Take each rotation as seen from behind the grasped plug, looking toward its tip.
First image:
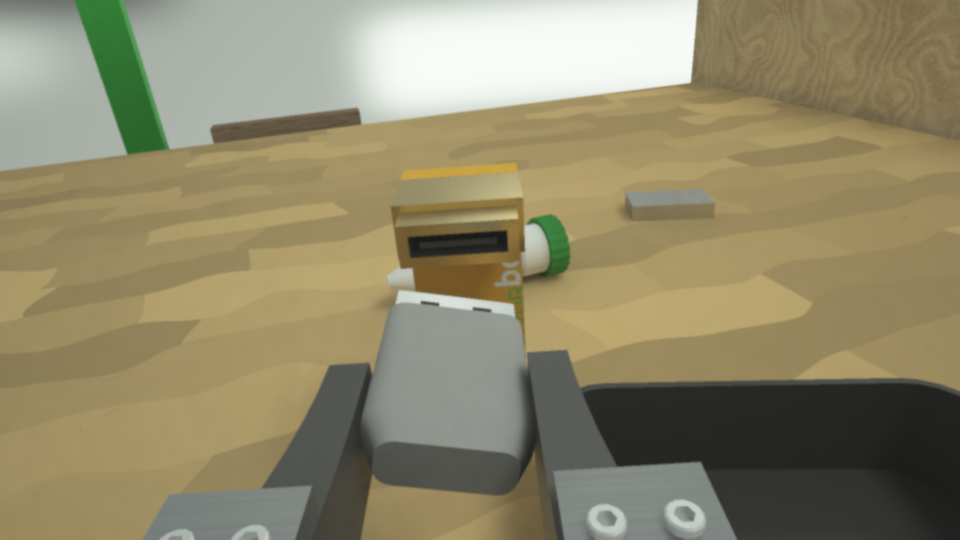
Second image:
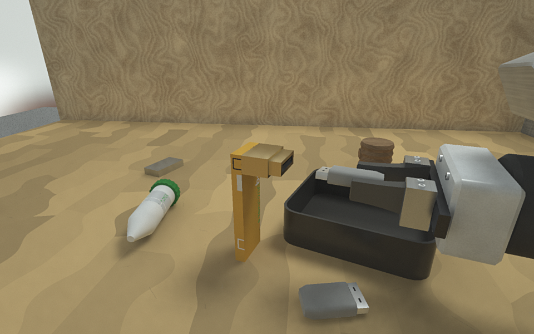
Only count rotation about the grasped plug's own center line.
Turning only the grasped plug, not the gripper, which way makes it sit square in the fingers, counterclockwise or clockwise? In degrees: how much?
Counterclockwise, 12.4 deg
